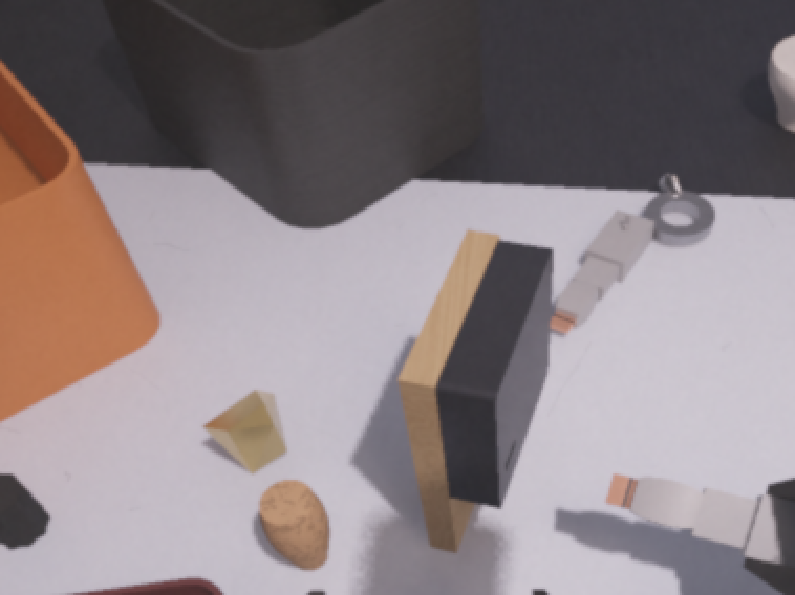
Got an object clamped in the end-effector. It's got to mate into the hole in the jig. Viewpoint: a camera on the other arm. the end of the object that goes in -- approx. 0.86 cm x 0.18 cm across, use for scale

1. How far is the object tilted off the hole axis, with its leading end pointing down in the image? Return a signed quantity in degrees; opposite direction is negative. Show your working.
Leading end at (609, 488)
50 mm back along its center line: (790, 535)
If it were straight, that would be at (793, 527)
The difference has a component of 9.1 px down in the image
At about 3.77 px/mm, that's 9.1 / 3.77 = 2.4 mm
Its tail end leans asin(2.4 / 50) = 3° that way, so its leading end points up in the image
Answer: -3
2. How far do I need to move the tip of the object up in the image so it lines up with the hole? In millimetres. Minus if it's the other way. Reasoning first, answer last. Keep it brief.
Leading end at (609, 488), hole at (510, 455)
Gap along the axis ≈ 29.8 mm
Pushed straight in, it lands at (506, 466)
Its miss has a component of 11.8 px down in the image
Scale that way ≈ 3.52 px/mm
Offset = 11.8 / 3.52 = 3.4 mm
Answer: 3.4
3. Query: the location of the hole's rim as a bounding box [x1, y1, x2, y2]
[505, 438, 515, 471]
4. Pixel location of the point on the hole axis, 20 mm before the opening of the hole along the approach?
(578, 469)
